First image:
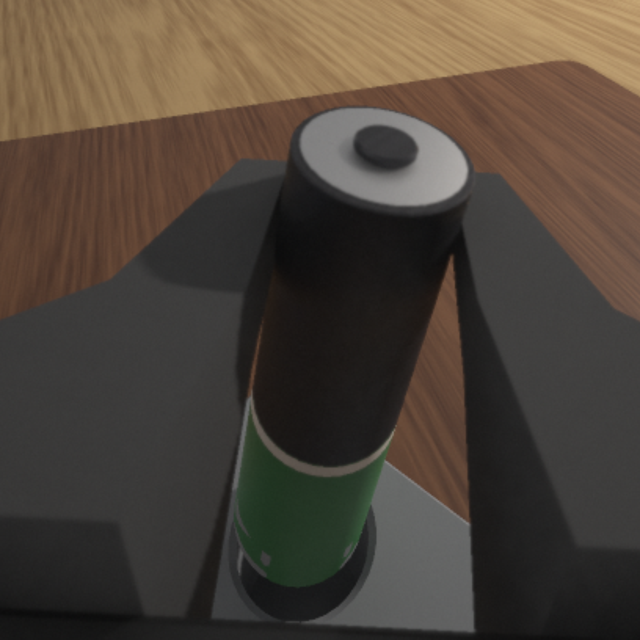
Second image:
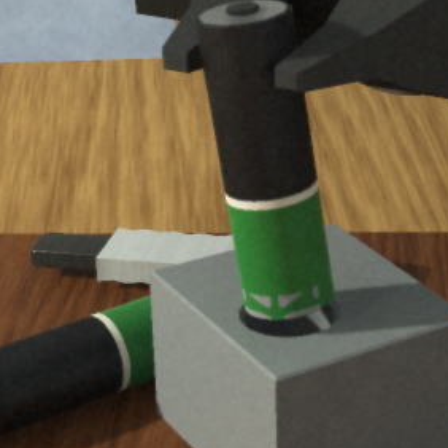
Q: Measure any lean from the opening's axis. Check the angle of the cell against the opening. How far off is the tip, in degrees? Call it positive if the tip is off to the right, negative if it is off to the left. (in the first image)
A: -8°

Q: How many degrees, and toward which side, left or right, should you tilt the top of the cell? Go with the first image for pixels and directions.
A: 8 degrees, left

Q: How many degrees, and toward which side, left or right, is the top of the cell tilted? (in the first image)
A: 8 degrees, right

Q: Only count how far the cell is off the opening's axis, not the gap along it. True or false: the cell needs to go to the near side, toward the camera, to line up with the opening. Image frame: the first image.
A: True
